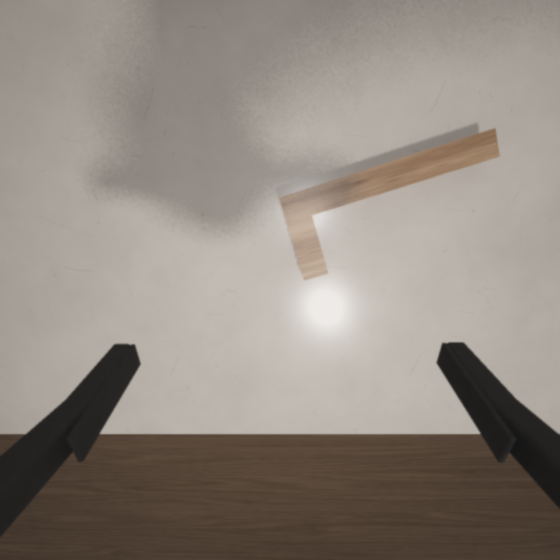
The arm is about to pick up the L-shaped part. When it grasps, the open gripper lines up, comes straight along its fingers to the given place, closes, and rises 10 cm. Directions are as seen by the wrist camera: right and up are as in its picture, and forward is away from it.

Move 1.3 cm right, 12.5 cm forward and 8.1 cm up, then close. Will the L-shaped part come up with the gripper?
Yes.
